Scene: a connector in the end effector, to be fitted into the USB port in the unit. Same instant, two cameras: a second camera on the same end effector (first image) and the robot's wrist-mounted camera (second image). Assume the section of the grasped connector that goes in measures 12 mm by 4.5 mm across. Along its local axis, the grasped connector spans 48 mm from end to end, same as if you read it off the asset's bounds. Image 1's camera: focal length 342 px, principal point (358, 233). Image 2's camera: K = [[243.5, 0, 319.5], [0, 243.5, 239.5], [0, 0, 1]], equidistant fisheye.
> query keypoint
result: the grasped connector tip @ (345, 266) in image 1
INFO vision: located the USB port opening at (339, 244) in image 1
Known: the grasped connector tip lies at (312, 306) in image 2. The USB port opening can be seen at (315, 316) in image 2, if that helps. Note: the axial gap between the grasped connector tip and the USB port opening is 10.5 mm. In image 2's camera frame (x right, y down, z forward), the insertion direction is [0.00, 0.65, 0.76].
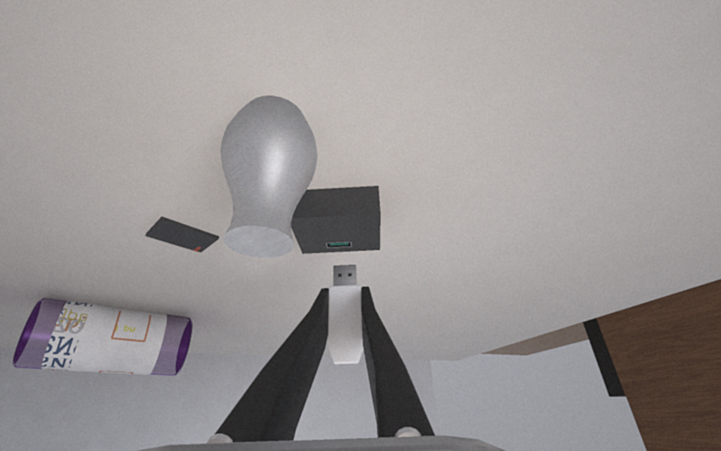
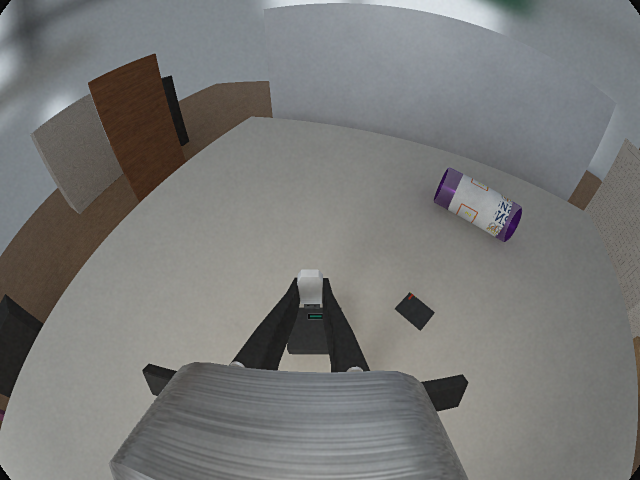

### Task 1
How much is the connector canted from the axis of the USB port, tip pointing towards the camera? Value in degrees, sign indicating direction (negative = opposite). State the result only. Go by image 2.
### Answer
0.0
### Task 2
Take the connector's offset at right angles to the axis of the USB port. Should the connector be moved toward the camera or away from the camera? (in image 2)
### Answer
toward the camera
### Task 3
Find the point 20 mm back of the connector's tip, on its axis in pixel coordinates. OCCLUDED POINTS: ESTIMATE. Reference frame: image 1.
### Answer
(345, 303)
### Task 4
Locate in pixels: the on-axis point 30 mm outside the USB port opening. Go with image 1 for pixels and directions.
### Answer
(339, 299)
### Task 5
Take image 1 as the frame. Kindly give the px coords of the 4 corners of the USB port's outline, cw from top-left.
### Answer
(326, 243), (350, 242), (351, 246), (327, 247)
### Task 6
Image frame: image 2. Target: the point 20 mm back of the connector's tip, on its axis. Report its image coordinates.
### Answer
(311, 294)
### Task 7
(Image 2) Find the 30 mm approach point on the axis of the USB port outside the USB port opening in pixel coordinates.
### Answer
(315, 300)
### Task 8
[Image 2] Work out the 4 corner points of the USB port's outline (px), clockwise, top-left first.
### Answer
(308, 313), (323, 314), (323, 319), (307, 319)
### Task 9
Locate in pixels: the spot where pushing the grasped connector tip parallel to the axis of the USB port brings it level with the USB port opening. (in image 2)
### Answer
(312, 311)
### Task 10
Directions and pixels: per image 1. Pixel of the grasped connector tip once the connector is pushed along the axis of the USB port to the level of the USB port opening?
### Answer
(344, 248)
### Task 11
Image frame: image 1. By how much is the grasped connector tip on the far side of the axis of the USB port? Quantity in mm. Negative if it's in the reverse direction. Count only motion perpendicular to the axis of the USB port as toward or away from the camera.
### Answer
4.4
